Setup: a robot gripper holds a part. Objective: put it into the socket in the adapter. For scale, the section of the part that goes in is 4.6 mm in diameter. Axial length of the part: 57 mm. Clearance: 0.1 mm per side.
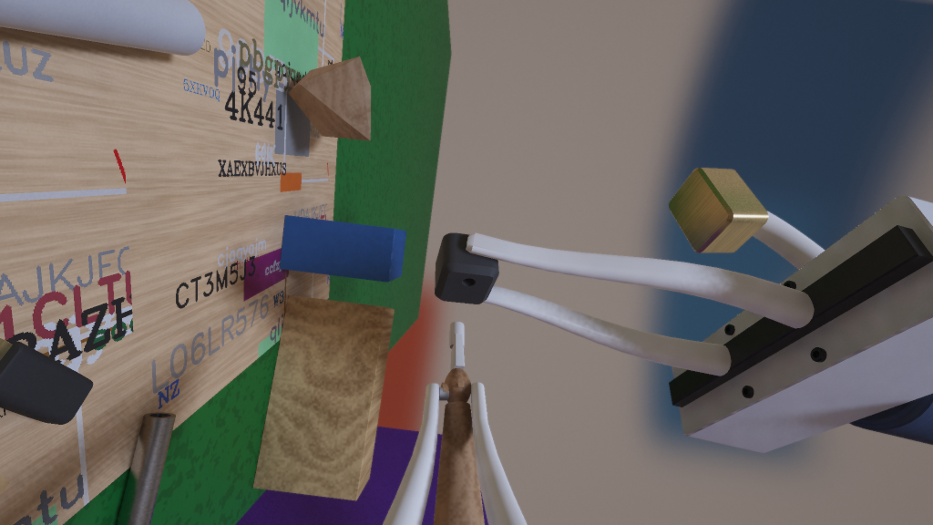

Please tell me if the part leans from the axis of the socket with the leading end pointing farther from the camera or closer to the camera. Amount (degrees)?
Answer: 0 degrees
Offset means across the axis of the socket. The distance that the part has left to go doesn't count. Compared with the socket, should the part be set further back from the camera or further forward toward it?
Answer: Further back
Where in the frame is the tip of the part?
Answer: [456, 324]
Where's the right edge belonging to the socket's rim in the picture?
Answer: [475, 282]
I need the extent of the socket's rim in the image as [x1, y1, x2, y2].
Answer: [462, 278, 475, 286]
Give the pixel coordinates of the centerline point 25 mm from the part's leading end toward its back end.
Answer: [457, 401]
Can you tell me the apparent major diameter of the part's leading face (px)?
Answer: 14
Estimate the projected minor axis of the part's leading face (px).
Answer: 7
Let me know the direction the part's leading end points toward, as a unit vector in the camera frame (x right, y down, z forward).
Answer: [-0.02, -0.79, 0.61]
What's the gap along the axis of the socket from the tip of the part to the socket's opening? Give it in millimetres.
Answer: 18.2 mm
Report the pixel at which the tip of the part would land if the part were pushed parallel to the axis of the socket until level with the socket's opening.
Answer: [456, 279]
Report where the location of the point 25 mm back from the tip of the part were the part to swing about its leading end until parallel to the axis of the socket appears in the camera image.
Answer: [457, 401]
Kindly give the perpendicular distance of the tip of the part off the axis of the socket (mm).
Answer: 4.9
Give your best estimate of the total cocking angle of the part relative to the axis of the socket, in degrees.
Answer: 0
